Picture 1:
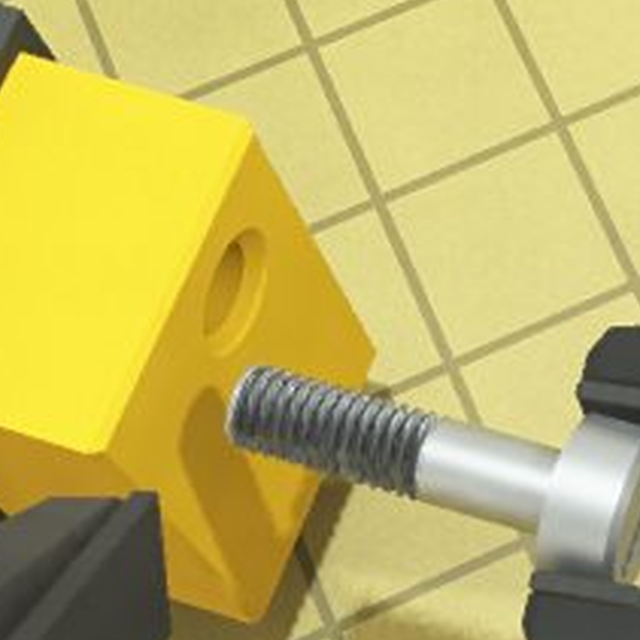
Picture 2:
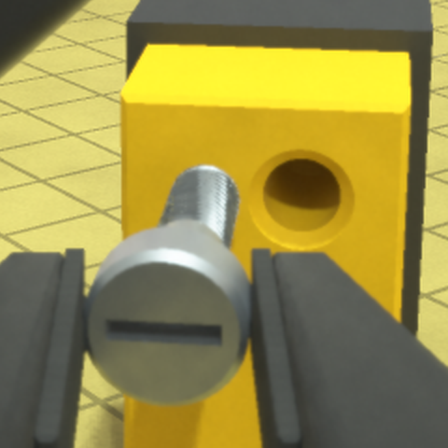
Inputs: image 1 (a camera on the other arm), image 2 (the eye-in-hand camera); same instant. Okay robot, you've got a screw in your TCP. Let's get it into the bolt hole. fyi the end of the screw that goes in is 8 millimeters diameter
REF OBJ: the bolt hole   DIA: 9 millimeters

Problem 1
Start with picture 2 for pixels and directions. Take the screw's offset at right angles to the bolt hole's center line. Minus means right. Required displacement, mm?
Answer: -10 mm
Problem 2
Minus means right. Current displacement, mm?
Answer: 10 mm
